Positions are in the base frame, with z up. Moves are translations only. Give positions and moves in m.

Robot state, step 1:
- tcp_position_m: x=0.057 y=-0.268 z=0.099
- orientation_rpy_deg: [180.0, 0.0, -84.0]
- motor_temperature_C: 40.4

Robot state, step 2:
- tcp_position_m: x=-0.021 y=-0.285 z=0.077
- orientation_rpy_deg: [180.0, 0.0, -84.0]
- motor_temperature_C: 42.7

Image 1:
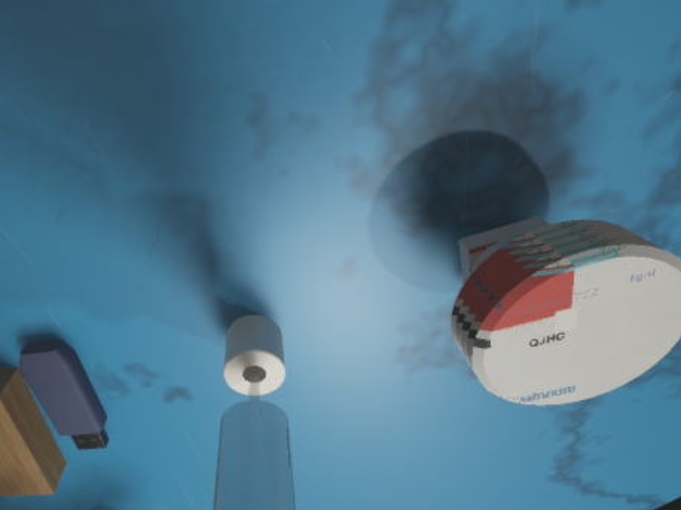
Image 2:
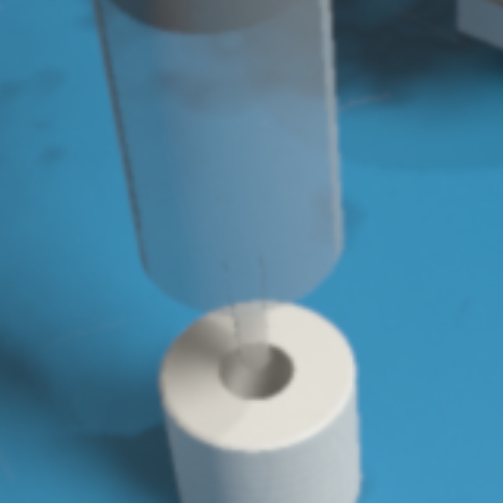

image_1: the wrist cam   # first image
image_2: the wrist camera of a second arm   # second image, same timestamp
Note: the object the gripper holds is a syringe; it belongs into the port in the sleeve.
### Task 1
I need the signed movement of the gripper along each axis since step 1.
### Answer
x=-0.078 y=-0.017 z=-0.022

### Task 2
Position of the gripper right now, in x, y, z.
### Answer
x=-0.021 y=-0.285 z=0.077

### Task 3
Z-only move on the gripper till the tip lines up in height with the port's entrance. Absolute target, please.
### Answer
x=-0.021 y=-0.285 z=0.075
